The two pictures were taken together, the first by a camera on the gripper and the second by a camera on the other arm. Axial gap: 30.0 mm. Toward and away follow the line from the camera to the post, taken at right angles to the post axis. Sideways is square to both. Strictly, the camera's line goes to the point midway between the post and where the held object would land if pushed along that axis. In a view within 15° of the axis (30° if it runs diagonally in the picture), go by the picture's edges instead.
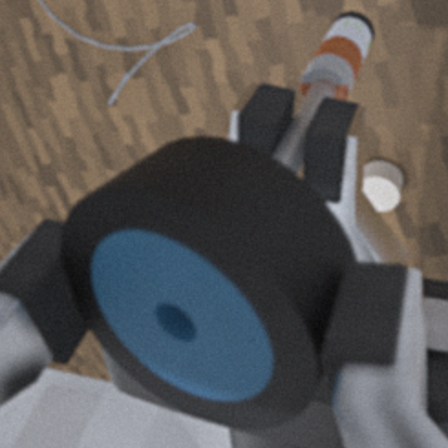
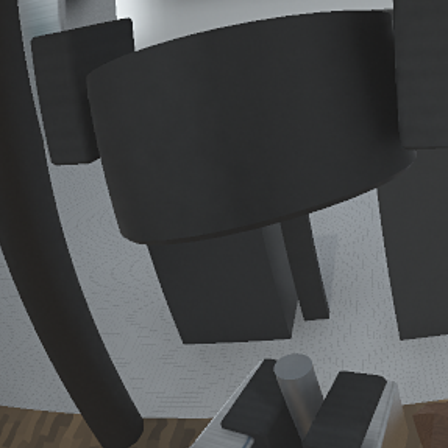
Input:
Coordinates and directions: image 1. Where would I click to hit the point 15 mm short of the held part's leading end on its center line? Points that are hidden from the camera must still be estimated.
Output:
(196,300)

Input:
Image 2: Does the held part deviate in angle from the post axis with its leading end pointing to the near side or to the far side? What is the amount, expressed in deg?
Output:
11° to the near side

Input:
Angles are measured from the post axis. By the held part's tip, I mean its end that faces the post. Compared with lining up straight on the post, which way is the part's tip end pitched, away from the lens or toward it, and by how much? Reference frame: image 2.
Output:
Toward the lens, 11°

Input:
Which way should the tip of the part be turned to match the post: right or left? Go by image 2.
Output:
Left

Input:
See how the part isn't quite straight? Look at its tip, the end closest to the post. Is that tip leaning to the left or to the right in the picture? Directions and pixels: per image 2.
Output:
Right

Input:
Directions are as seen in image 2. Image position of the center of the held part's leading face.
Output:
(267,191)

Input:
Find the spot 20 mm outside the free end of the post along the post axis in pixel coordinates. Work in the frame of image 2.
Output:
(262,264)

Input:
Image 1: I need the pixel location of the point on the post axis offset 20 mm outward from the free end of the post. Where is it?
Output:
(251,235)

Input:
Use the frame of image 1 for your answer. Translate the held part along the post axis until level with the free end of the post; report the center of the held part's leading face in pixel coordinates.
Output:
(283,163)

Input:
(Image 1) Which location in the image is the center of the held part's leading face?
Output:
(238,254)

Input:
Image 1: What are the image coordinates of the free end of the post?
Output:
(279,177)

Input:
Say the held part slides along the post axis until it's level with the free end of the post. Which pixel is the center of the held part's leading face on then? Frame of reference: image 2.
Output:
(306,351)

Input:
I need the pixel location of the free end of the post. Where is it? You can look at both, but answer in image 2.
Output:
(292,366)

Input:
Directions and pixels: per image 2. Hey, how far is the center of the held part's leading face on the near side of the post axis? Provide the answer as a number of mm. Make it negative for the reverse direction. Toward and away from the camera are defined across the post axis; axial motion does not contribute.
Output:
-3.0

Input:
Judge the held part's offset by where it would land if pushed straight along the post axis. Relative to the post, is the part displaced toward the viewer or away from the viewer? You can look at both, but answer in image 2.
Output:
Away from the viewer
